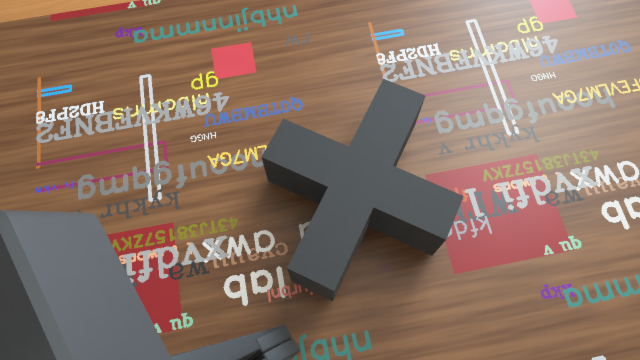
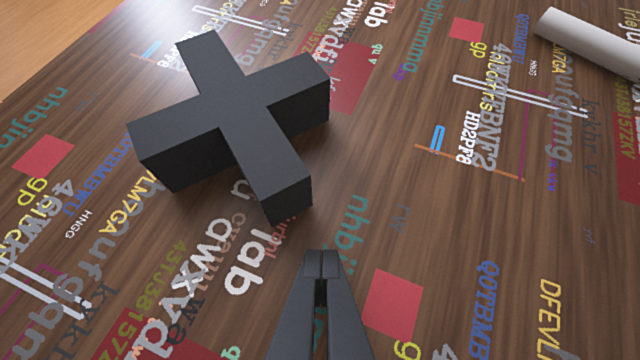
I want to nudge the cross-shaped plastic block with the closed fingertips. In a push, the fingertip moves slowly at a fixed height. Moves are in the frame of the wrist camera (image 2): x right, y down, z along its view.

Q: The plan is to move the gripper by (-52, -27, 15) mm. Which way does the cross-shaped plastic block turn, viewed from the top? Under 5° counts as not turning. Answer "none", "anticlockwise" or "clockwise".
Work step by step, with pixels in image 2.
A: The push goes from (321, 262) to (208, 194).
In image 2, it goes mostly left.
The center of mass is at (241, 121). Projected to the push's height, it's at (245, 131).
The push's line passes below the center of mass.
Pushing left, below the center of mass, turns it clockwise.
Answer: clockwise
